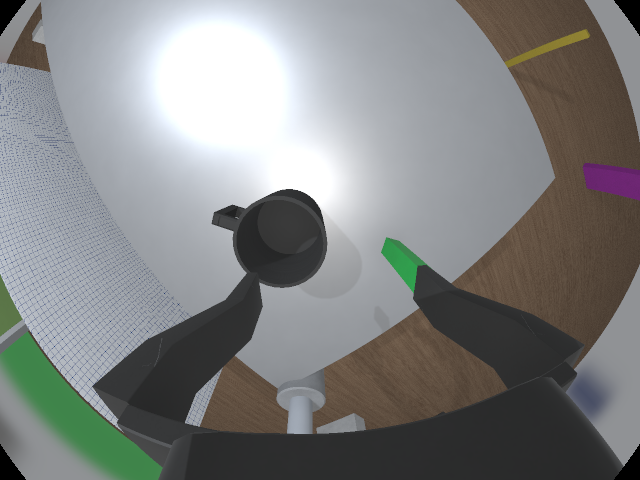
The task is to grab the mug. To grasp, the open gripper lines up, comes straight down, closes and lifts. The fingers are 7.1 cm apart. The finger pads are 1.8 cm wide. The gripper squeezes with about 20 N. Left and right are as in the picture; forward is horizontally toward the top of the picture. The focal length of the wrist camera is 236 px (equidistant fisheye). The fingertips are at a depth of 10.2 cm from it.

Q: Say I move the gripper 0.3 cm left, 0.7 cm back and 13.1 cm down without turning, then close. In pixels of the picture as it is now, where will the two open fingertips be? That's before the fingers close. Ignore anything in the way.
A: [286, 233] and [358, 231]

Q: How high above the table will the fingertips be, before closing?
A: 6.1 cm

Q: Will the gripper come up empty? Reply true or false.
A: false
